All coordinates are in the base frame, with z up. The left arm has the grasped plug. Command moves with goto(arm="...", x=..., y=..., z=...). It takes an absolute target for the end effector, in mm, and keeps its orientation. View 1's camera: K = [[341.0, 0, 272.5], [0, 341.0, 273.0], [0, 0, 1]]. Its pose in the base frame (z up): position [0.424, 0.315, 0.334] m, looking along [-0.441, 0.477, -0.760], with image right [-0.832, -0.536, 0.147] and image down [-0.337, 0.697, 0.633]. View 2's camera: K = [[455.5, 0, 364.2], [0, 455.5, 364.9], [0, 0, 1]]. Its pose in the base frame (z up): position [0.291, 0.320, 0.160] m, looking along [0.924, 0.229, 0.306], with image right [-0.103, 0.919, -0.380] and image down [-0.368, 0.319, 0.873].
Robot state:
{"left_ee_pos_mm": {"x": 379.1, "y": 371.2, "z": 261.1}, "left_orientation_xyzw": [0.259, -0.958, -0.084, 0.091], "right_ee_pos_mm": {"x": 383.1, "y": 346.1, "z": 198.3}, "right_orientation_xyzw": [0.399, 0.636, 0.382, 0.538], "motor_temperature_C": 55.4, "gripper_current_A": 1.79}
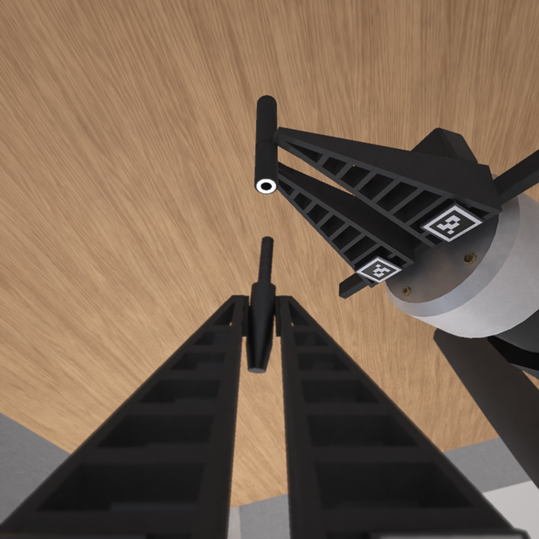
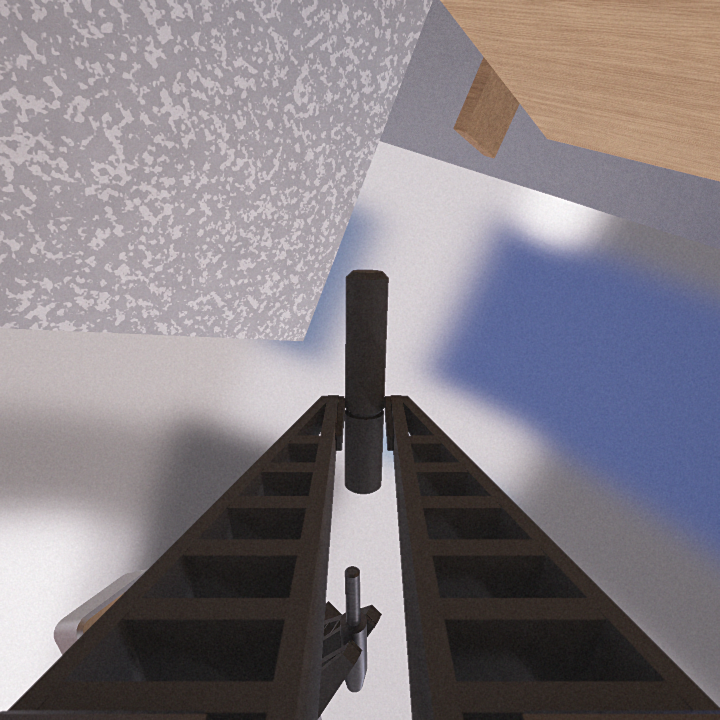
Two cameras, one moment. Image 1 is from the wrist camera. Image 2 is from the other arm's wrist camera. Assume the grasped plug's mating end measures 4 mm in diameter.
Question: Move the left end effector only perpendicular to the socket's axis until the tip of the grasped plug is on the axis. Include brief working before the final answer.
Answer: Now at {"x": 379.1, "y": 371.2, "z": 261.1}
Move by {"x": -0.6, "y": 2.0, "z": -0.8}
x: 379.1 - 0.6 = 378.5
y: 371.2 + 2.0 = 373.2
z: 261.1 - 0.8 = 260.3
=> goto(arm="left", x=378.5, y=373.2, z=260.3)
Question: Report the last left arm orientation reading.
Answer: [0.259, -0.958, -0.084, 0.091]
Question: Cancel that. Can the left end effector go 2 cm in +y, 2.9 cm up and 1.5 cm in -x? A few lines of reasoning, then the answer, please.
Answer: Now at {"x": 379.1, "y": 371.2, "z": 261.1}
Move by {"x": -15.0, "y": 20.0, "z": 29.0}
x: 379.1 - 15.0 = 364.1
y: 371.2 + 20.0 = 391.2
z: 261.1 + 29.0 = 290.1
=> goto(arm="left", x=364.1, y=391.2, z=290.1)
